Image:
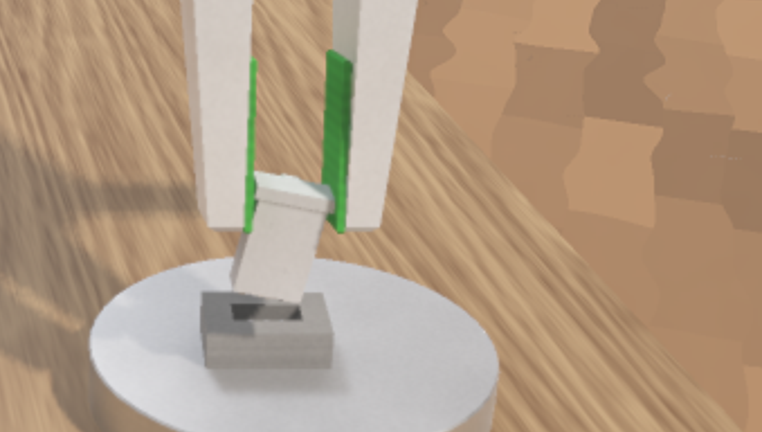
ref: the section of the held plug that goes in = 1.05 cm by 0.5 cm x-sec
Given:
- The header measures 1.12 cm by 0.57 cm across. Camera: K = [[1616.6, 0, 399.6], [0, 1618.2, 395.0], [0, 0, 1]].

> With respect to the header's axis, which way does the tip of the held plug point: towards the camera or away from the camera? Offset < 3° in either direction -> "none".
none
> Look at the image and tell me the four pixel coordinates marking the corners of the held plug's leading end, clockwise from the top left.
(228, 277), (294, 288), (299, 304), (232, 292)
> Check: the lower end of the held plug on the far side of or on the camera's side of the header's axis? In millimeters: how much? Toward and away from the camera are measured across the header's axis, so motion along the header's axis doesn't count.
11.6 mm to the camera's side
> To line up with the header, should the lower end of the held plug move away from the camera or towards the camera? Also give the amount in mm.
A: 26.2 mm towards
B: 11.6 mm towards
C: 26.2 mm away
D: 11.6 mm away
D
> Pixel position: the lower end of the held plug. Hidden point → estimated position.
(264, 290)
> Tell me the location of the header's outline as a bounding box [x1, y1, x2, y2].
[230, 303, 303, 321]
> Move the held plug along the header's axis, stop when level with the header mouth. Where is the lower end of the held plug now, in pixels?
(260, 346)
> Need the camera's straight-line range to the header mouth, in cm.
26.1 cm
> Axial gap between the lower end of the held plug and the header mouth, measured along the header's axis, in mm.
9.7 mm
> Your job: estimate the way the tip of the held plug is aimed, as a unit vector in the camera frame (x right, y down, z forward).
[-0.29, 0.84, 0.46]
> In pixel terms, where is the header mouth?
(266, 312)
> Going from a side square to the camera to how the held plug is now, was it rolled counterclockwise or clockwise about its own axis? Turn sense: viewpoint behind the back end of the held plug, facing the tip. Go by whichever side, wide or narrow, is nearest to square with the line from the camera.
counterclockwise
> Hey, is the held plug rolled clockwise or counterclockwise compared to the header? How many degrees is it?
2° counterclockwise
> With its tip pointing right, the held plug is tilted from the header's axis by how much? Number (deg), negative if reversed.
-11
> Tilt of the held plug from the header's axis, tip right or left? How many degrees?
11° left
